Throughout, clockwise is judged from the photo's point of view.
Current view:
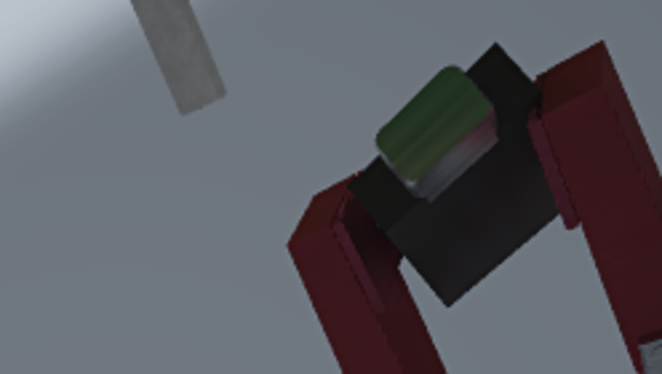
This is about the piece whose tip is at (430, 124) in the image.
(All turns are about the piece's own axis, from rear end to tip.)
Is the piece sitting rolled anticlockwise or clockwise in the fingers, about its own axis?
anticlockwise
